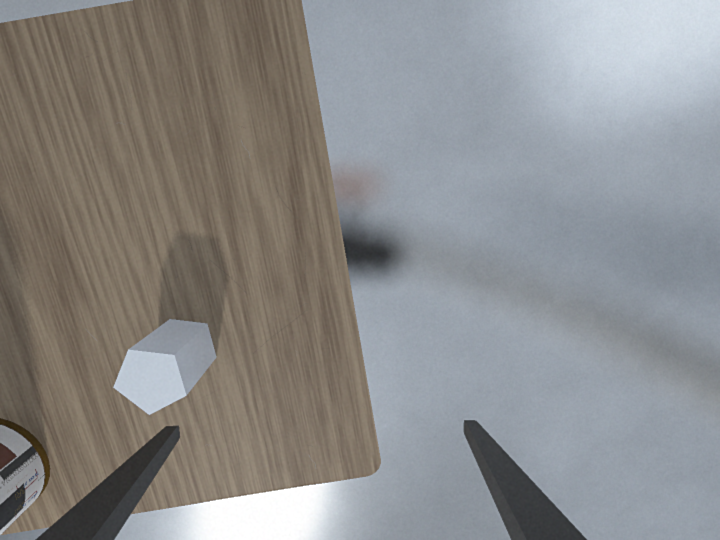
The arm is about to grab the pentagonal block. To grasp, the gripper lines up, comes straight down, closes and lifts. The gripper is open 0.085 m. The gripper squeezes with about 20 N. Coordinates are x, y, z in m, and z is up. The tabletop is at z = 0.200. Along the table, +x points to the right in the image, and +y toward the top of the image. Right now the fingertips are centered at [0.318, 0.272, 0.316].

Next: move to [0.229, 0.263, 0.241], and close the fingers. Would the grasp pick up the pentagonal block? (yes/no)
yes
